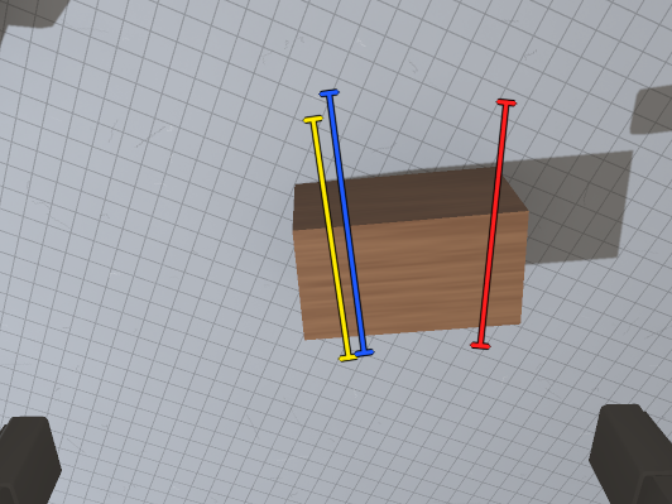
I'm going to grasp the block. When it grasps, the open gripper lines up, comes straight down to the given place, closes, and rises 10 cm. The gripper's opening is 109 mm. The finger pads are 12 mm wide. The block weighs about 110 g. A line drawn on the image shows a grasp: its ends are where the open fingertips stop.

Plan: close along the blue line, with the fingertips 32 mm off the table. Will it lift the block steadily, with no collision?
Yes
